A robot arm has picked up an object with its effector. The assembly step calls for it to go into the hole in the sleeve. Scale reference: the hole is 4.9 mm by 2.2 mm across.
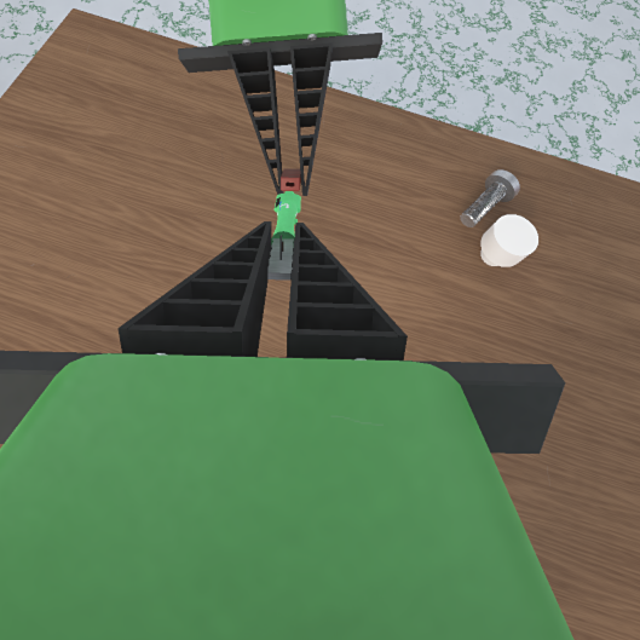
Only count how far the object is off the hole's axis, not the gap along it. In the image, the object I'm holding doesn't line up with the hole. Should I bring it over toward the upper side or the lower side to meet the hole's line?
lower
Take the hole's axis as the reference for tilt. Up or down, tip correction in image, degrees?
Down 4°
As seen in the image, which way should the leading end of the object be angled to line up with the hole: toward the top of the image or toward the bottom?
bottom
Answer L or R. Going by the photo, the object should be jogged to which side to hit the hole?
L
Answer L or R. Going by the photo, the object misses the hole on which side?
R
